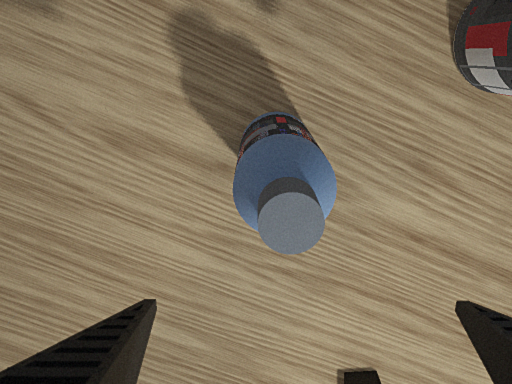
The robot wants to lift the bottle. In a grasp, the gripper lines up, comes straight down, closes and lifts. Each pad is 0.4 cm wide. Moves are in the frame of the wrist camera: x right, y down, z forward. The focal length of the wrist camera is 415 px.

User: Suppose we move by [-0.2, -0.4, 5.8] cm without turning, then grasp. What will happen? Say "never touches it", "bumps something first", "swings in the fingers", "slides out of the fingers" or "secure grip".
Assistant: never touches it
